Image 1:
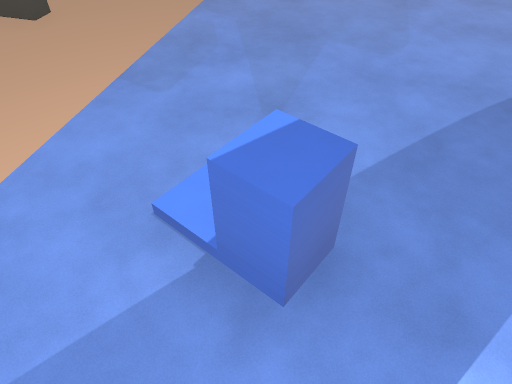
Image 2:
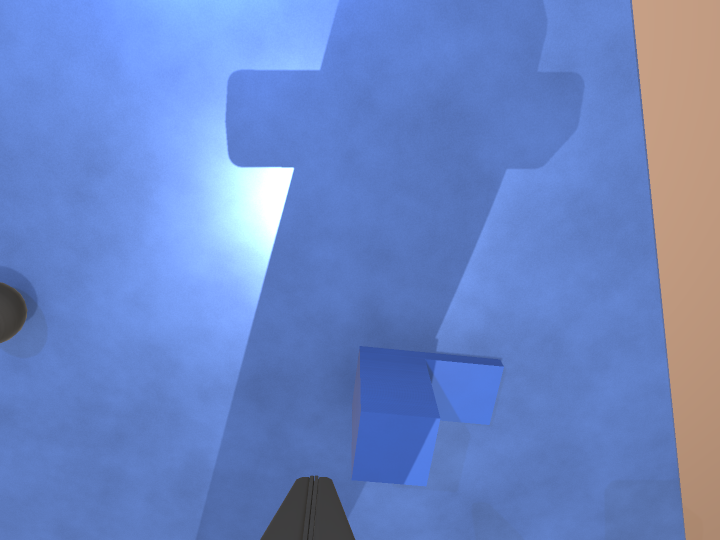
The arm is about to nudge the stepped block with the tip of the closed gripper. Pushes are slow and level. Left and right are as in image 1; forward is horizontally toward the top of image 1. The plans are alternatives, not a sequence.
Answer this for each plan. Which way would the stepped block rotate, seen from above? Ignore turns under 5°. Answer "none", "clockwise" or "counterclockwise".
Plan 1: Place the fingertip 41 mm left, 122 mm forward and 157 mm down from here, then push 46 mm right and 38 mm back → counterclockwise
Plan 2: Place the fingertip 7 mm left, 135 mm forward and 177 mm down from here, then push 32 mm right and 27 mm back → clockwise
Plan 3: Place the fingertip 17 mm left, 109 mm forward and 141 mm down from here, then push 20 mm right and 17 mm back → counterclockwise
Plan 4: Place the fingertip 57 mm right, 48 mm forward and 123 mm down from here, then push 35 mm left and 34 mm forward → clockwise
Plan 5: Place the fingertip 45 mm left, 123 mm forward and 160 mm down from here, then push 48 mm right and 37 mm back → counterclockwise
